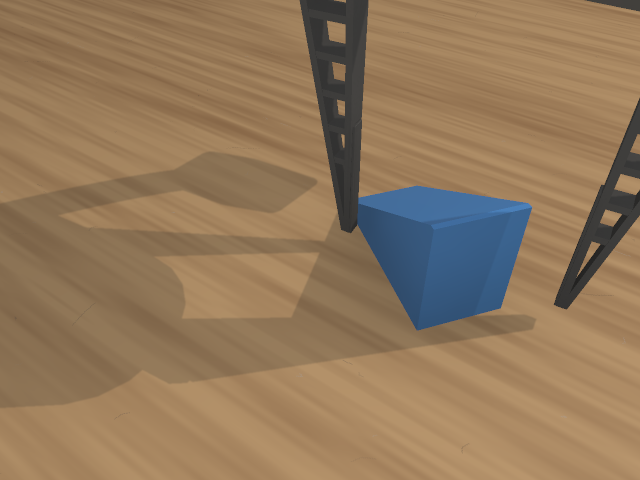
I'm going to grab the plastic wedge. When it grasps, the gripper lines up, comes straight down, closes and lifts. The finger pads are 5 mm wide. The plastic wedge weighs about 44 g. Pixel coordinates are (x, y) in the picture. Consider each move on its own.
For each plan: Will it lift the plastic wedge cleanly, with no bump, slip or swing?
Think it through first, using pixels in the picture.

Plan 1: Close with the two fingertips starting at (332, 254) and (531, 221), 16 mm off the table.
Way in: clear.
The fingers overlap it by 16 mm from their tips.
Width at the pads: 30 mm
Once gripped, the pads press on it about 5° from head-on.
Weight: about 44 g
Center of mass: (433, 239), 1 mm horizontally from the middle of where it's gripped
The pads can hold that.
Answer: Yes

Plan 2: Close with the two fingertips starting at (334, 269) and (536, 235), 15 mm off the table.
Way in: clear.
The fingers overlap it by 21 mm from their tips.
Width at the pads: 30 mm
Once gripped, the pads press on it head-on.
Weight: about 44 g
Center of mass: (433, 239), 7 mm horizontally from the middle of where it's gripped
The pads can hold that.
Answer: Yes

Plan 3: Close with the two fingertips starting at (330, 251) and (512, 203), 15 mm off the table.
Way in: clear.
The fingers overlap it by 12 mm from their tips.
Width at the pads: 30 mm
Once gripped, the pads press on it head-on.
Weight: about 44 g
Center of mass: (433, 239), 7 mm horizontally from the middle of where it's gripped
The pads can hold that.
Answer: Yes

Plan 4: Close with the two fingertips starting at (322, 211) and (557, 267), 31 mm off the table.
Way in: clear.
The fingers overlap it by 12 mm from their tips.
They meet a corner or a slope.
That's too steep for friction to hold.
Answer: No

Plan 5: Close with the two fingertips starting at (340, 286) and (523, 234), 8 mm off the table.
Way in: clear.
The fingers overlap it by 25 mm from their tips.
Width at the pads: 30 mm
Once gripped, the pads press on it head-on.
Weight: about 44 g
Center of mass: (433, 239), 3 mm horizontally from the middle of where it's gripped
The pads can hold that.
Answer: Yes

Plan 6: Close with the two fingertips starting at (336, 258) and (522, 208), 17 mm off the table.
Way in: clear.
The fingers overlap it by 14 mm from their tips.
Width at the pads: 30 mm
Once gripped, the pads press on it head-on.
Weight: about 44 g
Center of mass: (433, 239), 1 mm horizontally from the middle of where it's gripped
The pads can hold that.
Answer: Yes
